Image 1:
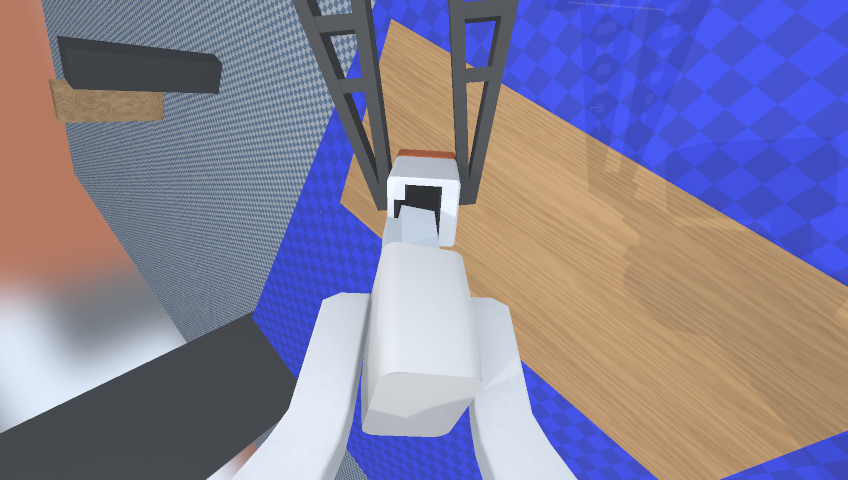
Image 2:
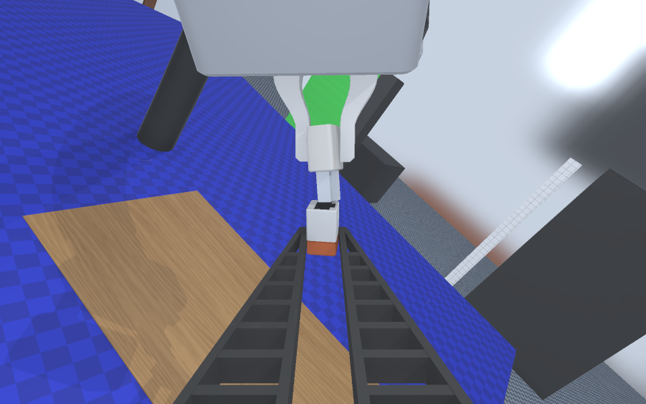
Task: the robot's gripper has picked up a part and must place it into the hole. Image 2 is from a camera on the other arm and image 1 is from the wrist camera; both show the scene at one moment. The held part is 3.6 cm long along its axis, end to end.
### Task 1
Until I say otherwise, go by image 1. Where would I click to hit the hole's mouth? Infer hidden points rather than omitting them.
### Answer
(422, 214)
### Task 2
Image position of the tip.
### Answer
(411, 230)
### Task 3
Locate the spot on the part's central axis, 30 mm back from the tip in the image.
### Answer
(416, 362)
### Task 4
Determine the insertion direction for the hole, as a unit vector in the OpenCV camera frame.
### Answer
[0.01, -0.48, 0.88]
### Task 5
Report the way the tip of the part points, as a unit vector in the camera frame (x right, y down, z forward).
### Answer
[-0.07, -0.63, 0.77]
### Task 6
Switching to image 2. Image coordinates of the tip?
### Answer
(328, 200)
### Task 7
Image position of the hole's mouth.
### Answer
(323, 205)
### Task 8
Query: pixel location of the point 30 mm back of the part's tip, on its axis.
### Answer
(324, 139)
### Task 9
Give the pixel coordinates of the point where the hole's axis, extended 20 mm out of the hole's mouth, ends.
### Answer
(323, 164)
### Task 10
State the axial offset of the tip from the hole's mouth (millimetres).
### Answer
1.4 mm
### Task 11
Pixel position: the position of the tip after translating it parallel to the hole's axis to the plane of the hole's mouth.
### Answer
(328, 203)
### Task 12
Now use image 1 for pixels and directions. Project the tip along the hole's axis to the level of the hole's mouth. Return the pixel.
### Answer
(411, 227)
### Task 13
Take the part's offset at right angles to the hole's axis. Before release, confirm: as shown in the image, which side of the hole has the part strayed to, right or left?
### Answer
Left
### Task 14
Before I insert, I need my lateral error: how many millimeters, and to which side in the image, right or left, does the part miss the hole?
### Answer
1.9 mm, left
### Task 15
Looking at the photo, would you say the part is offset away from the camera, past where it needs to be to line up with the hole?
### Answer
Yes
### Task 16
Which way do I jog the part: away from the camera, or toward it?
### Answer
toward
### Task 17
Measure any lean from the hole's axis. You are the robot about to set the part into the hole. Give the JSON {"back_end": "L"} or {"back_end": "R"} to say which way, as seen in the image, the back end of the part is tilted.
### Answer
{"back_end": "R"}
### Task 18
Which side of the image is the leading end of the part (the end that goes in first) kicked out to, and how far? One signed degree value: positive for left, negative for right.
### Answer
6°
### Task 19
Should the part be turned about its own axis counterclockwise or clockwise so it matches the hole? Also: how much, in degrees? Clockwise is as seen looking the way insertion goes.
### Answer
counterclockwise, 12°
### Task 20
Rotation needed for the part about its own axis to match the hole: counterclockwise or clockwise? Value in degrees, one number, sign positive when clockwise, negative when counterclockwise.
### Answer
-12
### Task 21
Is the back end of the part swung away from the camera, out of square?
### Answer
Yes
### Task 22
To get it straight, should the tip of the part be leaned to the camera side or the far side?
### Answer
Lean it 10° to the far side.
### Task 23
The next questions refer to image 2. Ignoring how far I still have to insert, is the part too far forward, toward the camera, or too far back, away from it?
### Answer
It's too far back.
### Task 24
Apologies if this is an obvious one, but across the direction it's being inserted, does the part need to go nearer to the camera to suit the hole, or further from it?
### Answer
nearer
